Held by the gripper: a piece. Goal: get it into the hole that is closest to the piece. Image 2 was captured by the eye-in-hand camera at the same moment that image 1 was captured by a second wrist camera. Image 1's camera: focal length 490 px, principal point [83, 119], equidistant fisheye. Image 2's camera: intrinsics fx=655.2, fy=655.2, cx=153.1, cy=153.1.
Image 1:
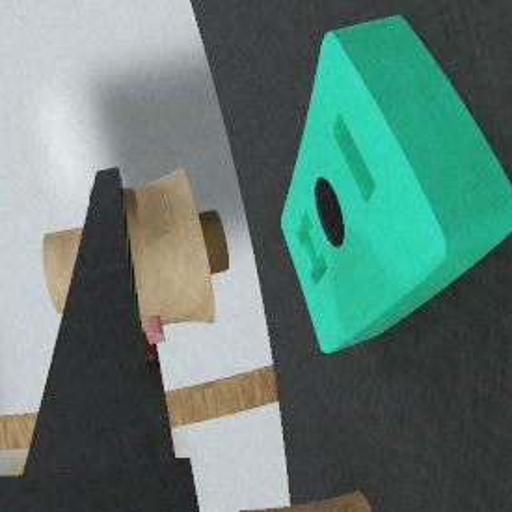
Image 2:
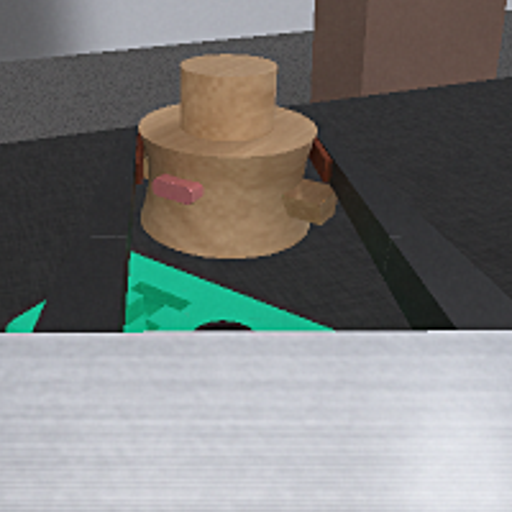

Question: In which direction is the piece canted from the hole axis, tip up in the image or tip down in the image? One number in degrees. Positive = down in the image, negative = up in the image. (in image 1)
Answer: +2

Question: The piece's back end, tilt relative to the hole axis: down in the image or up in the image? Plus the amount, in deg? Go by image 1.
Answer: 2° up
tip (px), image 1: [222, 239]
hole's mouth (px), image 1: [328, 212]
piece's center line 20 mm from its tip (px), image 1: [146, 256]
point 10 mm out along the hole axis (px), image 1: [294, 223]
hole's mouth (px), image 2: [224, 342]
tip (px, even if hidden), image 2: [223, 239]
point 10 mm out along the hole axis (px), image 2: [223, 310]
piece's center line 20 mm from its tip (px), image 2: [225, 165]
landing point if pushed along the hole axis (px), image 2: [223, 337]
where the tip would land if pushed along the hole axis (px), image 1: [325, 209]

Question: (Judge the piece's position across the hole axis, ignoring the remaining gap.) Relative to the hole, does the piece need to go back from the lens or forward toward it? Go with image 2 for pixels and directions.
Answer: Forward toward the lens, 2.0 mm.

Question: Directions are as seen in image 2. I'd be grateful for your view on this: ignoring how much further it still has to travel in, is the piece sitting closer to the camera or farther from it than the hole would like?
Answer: farther
